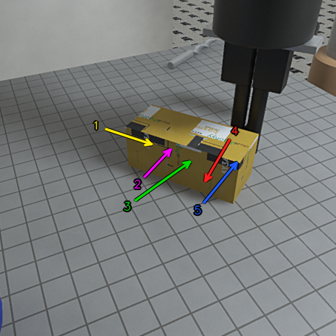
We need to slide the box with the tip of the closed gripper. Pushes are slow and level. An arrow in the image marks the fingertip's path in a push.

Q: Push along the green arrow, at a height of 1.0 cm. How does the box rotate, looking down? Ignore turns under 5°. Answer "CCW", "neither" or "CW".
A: neither
